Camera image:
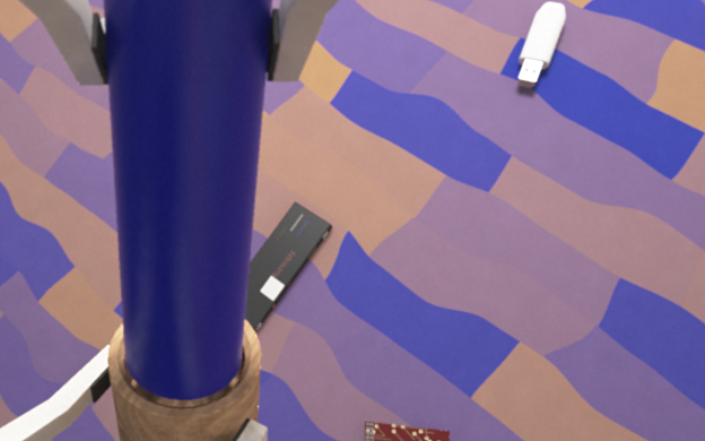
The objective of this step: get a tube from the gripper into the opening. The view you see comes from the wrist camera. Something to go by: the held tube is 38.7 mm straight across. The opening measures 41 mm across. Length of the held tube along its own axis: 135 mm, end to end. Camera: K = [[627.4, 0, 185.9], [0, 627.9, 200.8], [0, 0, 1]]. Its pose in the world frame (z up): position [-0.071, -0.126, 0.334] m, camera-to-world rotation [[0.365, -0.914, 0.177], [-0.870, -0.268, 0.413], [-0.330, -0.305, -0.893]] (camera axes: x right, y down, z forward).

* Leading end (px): (183, 352)
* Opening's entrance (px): (184, 351)
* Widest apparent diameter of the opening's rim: 122 px
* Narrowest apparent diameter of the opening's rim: 95 px
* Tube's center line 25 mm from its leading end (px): (184, 296)
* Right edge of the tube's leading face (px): (241, 351)
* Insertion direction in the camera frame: [0.03, 0.81, 0.59]
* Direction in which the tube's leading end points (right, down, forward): [-0.01, 0.83, 0.55]
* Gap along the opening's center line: 2 mm
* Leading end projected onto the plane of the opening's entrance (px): (183, 356)
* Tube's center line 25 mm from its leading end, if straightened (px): (180, 298)

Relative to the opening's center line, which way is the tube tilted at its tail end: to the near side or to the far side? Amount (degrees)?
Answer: Far side, 3°

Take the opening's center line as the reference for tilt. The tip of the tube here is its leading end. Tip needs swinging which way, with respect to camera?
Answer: Away from the camera.

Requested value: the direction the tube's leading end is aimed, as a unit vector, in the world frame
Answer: [-0.67, 0.02, -0.74]

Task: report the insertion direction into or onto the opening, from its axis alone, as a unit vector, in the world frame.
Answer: [-0.62, 0.00, -0.79]

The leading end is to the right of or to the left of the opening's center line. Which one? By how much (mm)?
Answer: 0 mm

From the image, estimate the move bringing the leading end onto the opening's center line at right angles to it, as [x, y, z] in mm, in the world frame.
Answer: [1.7, 1.0, -1.3]

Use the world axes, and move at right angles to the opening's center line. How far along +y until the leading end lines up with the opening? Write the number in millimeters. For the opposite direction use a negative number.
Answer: +1

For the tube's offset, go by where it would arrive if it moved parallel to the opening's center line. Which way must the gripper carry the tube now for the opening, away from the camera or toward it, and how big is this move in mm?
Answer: Away from the camera, 2 mm.

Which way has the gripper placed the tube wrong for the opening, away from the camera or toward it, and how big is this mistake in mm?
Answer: Toward the camera, 2 mm.
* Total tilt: 4°
